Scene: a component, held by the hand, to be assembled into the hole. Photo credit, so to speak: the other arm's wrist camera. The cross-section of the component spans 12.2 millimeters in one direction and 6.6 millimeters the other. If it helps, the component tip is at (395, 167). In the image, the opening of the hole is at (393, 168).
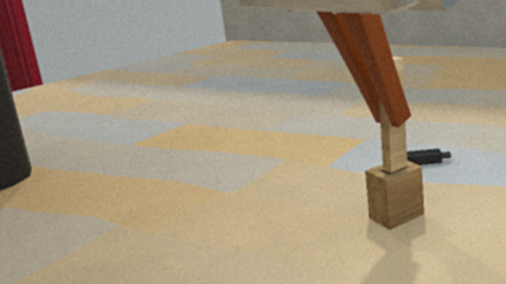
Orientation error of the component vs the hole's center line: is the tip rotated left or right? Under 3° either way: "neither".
neither

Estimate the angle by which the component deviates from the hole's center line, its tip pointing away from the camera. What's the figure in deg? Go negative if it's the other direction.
-2

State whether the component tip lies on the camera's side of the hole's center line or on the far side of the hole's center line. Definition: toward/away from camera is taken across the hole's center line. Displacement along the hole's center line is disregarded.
Camera's side

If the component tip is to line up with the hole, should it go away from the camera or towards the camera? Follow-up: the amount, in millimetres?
Away, 3.9 mm
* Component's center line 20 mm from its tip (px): (393, 132)
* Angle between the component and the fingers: 24°
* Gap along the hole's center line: 2.0 mm
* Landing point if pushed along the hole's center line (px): (395, 171)
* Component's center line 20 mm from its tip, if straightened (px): (392, 133)
